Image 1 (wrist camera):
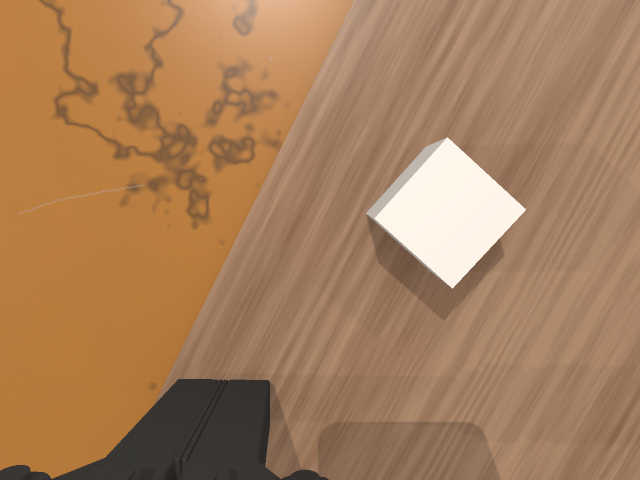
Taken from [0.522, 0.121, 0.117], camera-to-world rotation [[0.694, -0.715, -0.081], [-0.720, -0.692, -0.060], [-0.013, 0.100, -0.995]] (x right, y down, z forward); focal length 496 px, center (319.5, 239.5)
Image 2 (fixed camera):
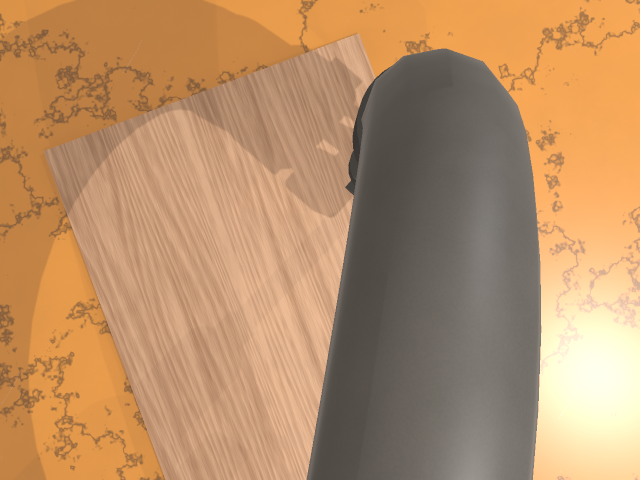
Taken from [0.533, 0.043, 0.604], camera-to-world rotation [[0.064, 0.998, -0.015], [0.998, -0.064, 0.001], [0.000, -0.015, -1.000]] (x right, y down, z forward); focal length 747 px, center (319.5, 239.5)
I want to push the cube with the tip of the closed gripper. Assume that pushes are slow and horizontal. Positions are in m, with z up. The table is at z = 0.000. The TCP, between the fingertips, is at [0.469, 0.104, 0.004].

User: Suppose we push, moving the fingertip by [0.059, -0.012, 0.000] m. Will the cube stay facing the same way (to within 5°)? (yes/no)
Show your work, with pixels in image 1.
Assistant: The push goes from [223, 403] to [439, 259].
In image 1, it goes mostly right.
The center of mass is at [438, 211]. Projected to the push's height, it's at [431, 210].
The push's line passes below the center of mass.
Pushing right, below the center of mass, turns it counterclockwise.
Answer: no

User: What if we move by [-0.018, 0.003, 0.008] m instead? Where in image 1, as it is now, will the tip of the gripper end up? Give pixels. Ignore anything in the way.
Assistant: [150, 463]
